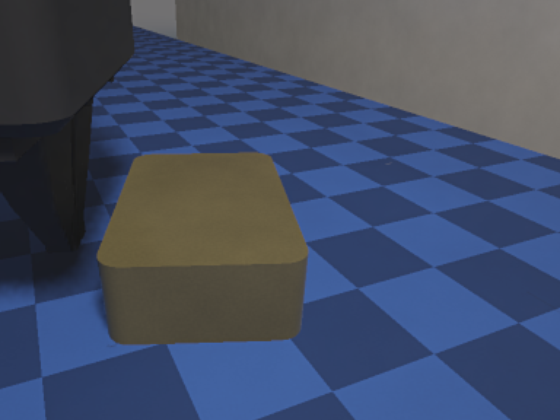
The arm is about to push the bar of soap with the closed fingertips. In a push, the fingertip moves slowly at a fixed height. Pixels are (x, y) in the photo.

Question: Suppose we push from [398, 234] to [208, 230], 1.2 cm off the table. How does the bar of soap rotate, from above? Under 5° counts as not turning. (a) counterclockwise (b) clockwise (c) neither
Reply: c
